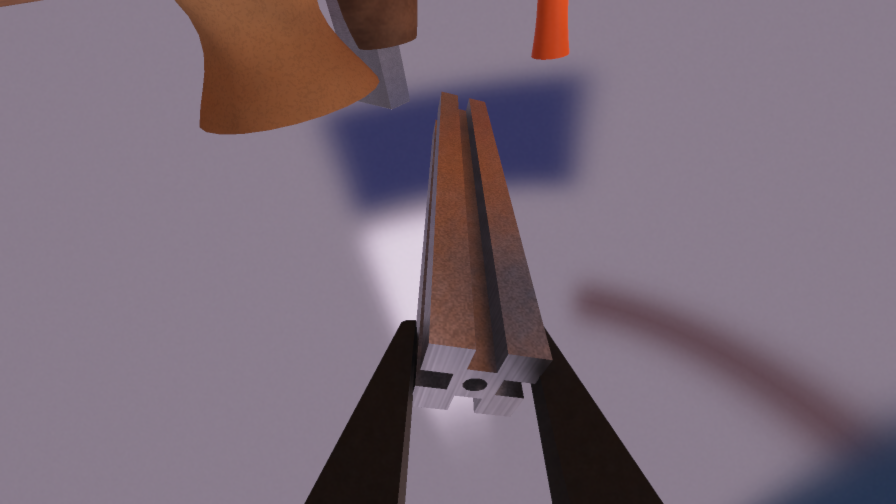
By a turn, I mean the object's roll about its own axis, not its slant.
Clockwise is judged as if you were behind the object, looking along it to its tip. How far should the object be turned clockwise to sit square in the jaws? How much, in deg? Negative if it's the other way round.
-13
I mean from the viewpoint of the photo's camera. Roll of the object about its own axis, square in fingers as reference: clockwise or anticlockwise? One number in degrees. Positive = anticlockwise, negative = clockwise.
-13
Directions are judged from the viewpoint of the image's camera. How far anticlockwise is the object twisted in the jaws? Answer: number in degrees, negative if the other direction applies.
-13
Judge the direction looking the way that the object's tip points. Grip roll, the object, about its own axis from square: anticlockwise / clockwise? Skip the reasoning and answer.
Clockwise
